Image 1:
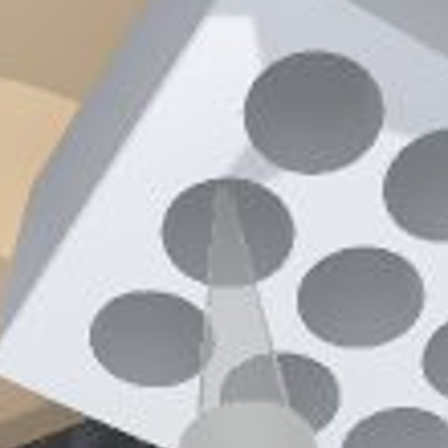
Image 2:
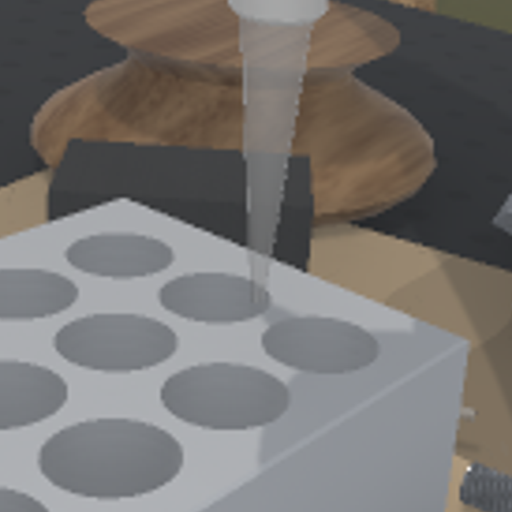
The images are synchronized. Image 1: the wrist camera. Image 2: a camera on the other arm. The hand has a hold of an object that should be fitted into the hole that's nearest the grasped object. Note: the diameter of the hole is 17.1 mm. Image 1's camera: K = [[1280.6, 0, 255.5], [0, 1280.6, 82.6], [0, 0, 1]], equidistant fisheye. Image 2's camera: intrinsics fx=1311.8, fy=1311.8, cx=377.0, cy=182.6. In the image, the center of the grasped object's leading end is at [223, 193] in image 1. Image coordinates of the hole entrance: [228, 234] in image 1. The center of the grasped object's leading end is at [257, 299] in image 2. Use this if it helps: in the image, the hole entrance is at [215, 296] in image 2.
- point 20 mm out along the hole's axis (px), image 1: [225, 331]
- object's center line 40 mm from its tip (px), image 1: [243, 406]
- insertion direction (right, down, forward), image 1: [0.00, -0.46, 0.89]
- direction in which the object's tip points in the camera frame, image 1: [-0.07, -0.46, 0.89]
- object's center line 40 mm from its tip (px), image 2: [274, 51]
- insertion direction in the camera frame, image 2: [-0.10, 0.93, 0.36]
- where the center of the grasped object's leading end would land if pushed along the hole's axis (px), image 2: [257, 300]
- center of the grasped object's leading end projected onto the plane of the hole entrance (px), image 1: [223, 192]
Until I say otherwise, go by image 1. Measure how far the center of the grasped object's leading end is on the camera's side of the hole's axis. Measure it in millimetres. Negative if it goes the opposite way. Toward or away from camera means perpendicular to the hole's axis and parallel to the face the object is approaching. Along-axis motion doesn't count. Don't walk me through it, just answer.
6.3
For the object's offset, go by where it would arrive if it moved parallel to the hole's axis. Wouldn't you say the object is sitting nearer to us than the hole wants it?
Yes
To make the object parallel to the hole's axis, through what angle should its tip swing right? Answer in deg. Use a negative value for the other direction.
4
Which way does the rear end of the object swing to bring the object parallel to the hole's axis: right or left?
left
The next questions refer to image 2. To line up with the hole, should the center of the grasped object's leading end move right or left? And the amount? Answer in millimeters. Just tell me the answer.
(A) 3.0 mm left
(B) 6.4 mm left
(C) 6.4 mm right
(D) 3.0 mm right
B
